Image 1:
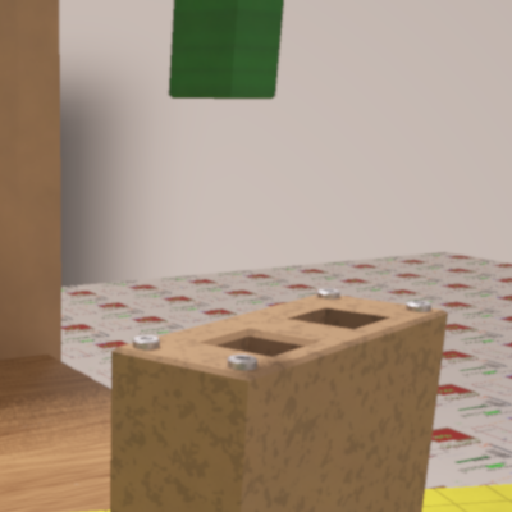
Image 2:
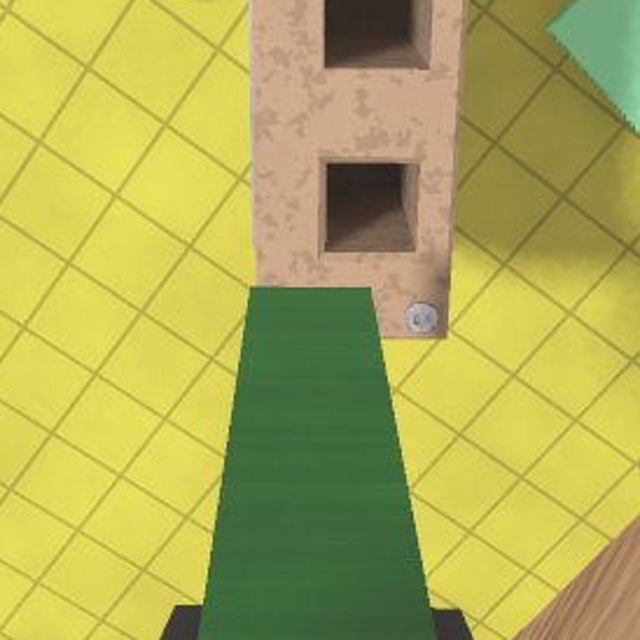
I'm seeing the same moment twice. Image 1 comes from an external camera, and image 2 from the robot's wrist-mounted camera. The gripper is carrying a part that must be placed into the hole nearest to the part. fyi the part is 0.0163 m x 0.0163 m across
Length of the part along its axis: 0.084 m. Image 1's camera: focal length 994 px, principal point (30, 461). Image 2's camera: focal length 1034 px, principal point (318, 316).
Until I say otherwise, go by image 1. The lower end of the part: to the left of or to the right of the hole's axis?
left
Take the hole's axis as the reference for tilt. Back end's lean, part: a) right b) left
a
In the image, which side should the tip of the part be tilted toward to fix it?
Right
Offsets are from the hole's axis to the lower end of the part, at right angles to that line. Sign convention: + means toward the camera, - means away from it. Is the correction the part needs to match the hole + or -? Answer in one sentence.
The correction is +.
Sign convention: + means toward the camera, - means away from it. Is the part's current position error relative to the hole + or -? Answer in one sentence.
The error is -.
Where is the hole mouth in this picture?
(259, 341)
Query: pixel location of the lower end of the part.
(221, 98)
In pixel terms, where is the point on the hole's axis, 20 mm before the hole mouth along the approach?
(264, 253)
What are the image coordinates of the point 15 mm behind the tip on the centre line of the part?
(227, 23)
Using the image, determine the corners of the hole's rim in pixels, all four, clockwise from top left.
(205, 342), (249, 330), (312, 341), (269, 354)
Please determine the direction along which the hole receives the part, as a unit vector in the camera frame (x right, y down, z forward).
[0.02, 0.94, 0.35]
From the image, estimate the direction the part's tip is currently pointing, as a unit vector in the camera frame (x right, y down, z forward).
[-0.01, 0.94, 0.35]
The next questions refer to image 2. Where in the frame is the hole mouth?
(372, 210)
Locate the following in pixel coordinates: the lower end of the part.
(310, 341)
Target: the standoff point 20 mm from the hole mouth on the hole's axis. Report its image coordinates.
(377, 243)
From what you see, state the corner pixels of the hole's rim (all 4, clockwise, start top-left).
(326, 163), (421, 164), (416, 255), (325, 254)
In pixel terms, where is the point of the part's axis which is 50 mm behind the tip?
(313, 541)
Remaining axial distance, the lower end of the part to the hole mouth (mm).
52 mm
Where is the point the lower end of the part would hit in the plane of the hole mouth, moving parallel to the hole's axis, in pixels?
(314, 230)
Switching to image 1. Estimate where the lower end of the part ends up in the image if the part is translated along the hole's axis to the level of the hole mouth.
(210, 337)
